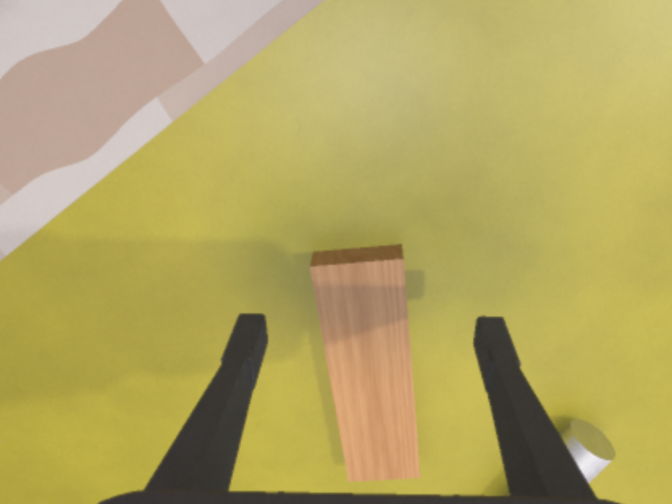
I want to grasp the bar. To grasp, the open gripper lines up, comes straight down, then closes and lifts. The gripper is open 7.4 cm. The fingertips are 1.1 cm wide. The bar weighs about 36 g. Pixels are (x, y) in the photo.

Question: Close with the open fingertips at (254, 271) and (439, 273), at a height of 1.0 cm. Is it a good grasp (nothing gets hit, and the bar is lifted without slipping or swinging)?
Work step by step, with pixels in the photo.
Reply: Way in: clear.
The fingers overlap it by 0.3 cm from their tips.
Width at the pads: 3.8 cm
Once gripped, the pads press on it about 5° from head-on.
Weight: about 36 g
Center of mass: (372, 376), 5.7 cm horizontally from the middle of where it's gripped
The pads can hold that.
Answer: Yes.
